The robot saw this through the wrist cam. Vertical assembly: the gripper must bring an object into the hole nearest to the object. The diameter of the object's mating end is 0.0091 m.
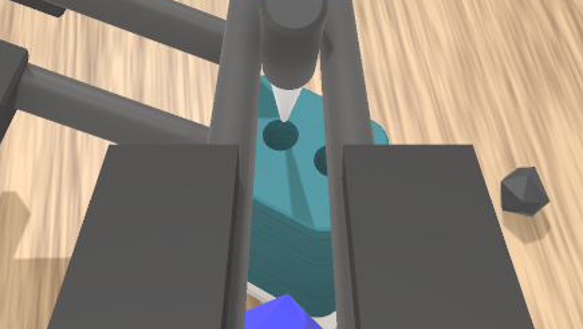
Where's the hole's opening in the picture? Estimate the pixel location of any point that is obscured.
(280, 134)
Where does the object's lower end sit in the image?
(284, 118)
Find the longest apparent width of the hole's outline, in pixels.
36 px
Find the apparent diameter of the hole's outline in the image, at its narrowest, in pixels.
31 px
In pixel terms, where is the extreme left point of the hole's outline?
(262, 135)
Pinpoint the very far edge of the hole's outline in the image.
(280, 119)
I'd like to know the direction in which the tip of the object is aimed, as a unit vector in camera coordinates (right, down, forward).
[-0.03, 0.33, 0.94]
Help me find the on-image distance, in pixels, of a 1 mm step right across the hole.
3.6
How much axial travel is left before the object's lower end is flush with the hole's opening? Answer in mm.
8 mm
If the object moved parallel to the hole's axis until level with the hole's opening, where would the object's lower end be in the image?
(284, 133)
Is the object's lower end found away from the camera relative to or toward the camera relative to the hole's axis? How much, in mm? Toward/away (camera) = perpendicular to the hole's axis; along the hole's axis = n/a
0 mm
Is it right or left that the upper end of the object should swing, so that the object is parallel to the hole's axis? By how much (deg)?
Left, 1°
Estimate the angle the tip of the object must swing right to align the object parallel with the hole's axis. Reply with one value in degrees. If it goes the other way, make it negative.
1
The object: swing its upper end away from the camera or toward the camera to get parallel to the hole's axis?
Away
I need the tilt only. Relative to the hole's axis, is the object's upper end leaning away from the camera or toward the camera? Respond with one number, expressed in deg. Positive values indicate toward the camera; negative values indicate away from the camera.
21
